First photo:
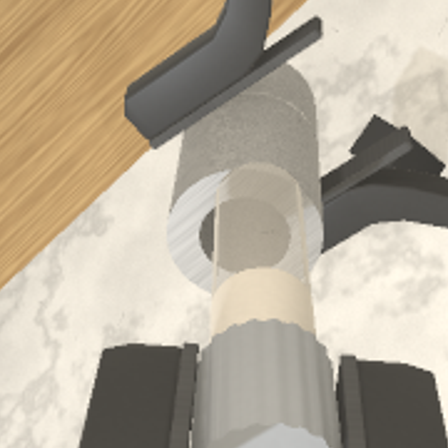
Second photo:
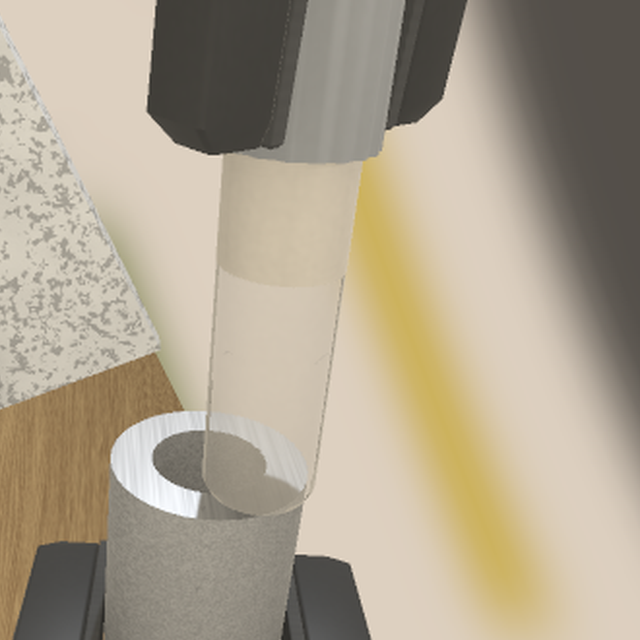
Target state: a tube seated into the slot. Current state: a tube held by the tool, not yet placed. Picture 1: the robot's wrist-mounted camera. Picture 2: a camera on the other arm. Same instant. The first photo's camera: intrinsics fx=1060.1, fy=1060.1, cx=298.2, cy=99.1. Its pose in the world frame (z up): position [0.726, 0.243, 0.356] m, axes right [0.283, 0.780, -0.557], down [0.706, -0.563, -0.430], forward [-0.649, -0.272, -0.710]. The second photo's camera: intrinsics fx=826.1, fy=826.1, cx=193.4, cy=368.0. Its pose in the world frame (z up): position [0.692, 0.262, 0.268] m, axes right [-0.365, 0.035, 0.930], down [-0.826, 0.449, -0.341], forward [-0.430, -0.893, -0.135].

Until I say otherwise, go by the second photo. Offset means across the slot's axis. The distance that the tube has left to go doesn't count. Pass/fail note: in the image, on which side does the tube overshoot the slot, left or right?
Right
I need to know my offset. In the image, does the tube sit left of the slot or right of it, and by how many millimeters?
Right of it, 5.1 mm
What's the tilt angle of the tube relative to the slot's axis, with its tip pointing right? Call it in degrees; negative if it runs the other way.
1
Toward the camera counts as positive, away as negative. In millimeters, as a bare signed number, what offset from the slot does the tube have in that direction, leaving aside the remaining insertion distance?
5.2
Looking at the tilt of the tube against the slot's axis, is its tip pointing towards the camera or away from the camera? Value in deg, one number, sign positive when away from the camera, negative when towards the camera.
2
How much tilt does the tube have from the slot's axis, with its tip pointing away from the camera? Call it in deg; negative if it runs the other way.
2
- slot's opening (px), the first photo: [245, 236]
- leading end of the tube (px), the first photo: [258, 195]
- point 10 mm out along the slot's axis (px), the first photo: [242, 283]
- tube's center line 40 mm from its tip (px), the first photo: [265, 426]
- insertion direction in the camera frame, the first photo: [-0.01, -0.45, 0.89]
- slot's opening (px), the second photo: [209, 459]
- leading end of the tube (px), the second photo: [257, 483]
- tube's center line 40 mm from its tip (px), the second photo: [304, 42]
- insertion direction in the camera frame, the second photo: [-0.08, 0.89, 0.45]
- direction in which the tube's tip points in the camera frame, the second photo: [-0.05, 0.88, 0.47]
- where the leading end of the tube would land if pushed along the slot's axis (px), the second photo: [256, 494]
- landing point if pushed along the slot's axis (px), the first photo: [258, 190]
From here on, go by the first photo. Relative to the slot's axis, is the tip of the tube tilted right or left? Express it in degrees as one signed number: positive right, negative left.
-2
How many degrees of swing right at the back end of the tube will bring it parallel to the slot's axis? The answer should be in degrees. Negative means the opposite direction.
-2
